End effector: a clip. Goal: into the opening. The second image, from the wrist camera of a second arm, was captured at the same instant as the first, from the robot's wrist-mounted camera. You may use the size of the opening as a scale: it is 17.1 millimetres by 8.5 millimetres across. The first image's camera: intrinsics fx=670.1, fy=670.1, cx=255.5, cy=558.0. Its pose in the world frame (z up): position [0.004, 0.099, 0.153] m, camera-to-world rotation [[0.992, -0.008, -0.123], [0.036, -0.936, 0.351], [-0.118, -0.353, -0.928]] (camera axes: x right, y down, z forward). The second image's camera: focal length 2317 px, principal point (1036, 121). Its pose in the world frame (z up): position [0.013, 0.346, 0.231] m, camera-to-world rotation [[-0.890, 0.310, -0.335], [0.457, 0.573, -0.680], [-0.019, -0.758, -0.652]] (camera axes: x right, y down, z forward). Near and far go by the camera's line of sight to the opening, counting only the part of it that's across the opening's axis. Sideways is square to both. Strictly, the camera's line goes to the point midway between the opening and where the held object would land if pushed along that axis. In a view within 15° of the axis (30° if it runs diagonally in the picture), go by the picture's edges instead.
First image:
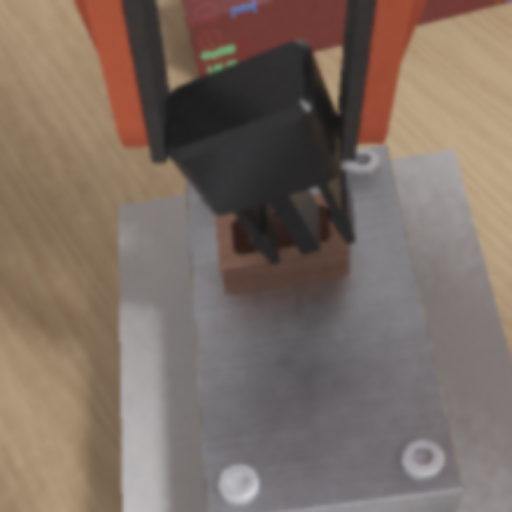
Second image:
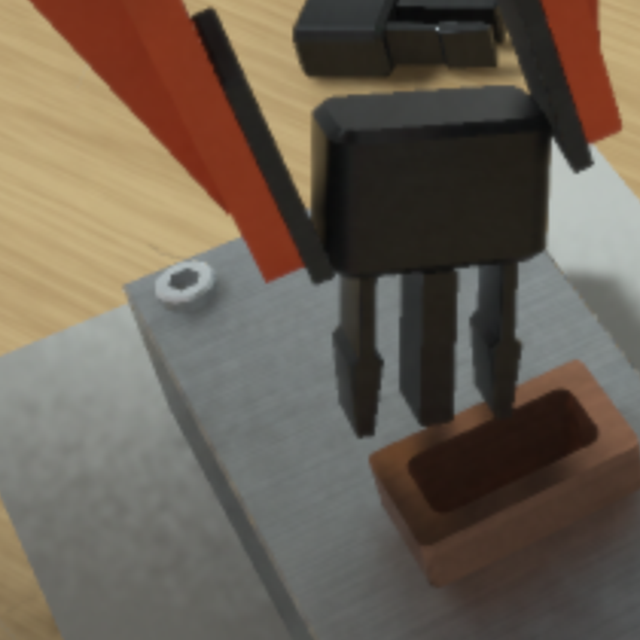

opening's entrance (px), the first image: (280, 229)
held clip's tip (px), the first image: (311, 232)
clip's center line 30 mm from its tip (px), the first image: (234, 99)
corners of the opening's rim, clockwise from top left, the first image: (230, 219), (327, 203), (333, 240), (233, 256)
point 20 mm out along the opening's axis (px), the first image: (269, 117)
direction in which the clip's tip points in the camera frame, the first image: [0.39, 0.10, 0.92]
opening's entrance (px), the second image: (503, 449)
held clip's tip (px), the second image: (425, 409)
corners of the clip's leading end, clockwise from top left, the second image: (338, 401), (490, 381), (513, 417), (357, 438)
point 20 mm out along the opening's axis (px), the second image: (465, 299)
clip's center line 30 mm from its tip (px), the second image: (433, 112)
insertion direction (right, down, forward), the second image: [0.02, 0.76, 0.65]
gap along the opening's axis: 3.6 mm
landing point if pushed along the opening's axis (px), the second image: (433, 434)
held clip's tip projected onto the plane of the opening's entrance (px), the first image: (312, 250)
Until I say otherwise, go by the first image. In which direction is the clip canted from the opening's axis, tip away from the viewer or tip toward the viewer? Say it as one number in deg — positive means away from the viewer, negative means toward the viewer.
14
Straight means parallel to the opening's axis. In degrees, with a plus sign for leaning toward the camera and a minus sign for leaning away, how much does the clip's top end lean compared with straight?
+14°
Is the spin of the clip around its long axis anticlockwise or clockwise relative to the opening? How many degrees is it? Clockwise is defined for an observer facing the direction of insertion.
clockwise, 6 degrees
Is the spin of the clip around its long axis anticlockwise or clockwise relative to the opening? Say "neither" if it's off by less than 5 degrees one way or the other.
clockwise
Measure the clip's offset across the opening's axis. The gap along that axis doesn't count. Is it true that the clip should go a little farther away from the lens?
Yes
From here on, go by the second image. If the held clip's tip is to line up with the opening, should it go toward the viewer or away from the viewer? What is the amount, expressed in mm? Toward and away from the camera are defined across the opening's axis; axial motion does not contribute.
toward, 4.4 mm
